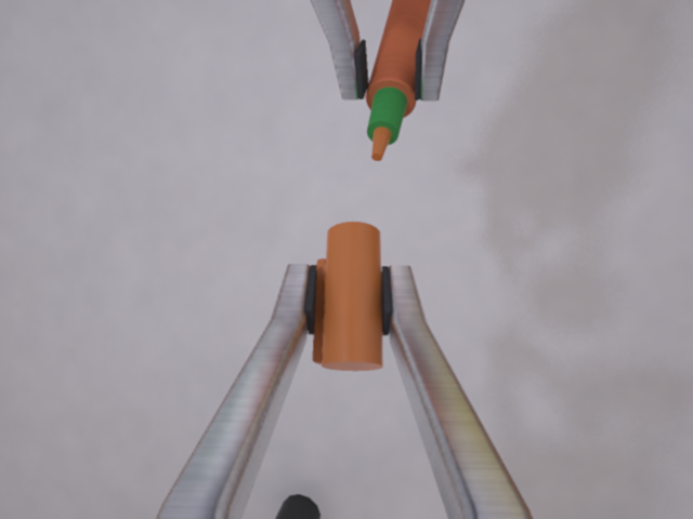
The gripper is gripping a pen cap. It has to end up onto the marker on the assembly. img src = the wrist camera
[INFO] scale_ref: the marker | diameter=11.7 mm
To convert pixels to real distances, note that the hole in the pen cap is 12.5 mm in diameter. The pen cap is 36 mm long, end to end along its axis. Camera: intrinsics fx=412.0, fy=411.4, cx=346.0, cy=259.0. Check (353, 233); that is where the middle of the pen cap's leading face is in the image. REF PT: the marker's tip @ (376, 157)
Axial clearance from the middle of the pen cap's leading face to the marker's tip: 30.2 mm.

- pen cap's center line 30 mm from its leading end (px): (352, 340)
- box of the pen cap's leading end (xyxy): [326, 220, 380, 244]
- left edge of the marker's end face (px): (371, 156)
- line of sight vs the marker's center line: 48°
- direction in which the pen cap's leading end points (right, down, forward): [0.02, -0.92, 0.39]
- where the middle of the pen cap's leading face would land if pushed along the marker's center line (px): (373, 153)
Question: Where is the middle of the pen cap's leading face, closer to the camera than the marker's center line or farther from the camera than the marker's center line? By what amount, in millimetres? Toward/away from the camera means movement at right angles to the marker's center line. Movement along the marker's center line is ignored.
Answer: closer, 1 mm
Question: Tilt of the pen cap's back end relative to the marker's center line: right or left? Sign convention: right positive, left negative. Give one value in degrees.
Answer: +12
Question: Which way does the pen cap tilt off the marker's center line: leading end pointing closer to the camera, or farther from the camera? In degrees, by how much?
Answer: closer, 4°
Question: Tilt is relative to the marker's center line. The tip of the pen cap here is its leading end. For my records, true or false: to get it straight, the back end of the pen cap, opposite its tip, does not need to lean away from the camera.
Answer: True
